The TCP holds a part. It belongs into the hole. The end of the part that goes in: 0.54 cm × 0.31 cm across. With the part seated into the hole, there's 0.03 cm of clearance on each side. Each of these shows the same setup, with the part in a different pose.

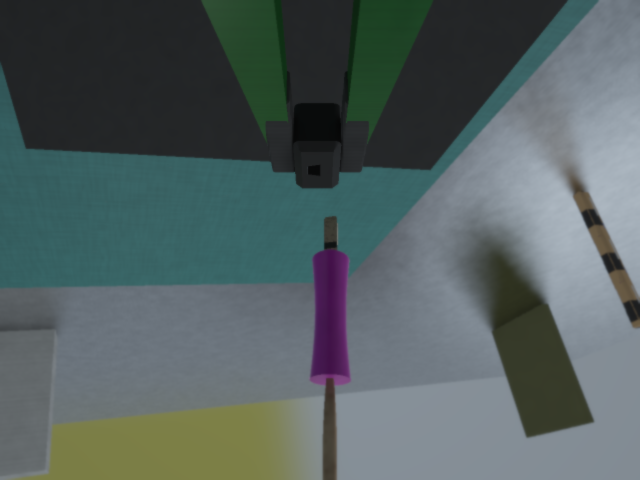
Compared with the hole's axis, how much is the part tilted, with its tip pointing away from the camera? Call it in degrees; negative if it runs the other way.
0

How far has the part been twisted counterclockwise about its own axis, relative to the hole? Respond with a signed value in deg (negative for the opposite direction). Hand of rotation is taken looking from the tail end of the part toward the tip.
4

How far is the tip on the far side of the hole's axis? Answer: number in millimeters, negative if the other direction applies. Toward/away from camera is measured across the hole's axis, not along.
-19.4

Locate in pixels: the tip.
[330, 220]

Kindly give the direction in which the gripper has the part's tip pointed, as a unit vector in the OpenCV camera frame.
[0.02, -0.90, 0.43]

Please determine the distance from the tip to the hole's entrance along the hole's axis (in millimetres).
27.8

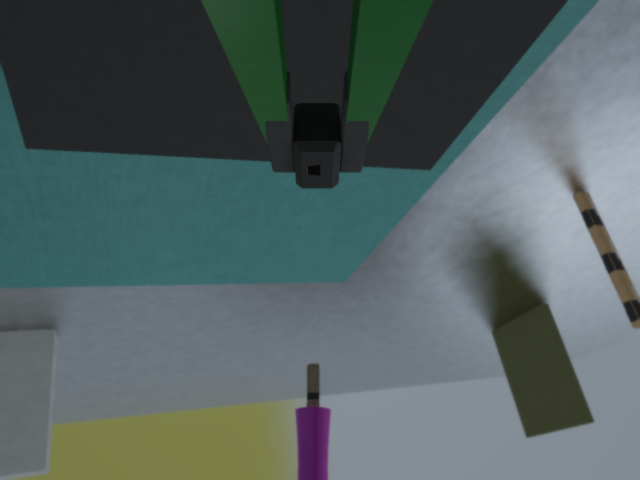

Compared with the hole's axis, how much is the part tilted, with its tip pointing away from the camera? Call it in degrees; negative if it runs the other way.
0

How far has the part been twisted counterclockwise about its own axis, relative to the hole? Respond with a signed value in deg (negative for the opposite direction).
0

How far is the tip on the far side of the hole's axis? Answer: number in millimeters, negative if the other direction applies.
0.0

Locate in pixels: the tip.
[313, 365]

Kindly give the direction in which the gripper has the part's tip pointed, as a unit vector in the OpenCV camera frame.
[0.00, -0.90, 0.43]

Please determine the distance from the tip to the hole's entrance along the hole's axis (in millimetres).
59.7
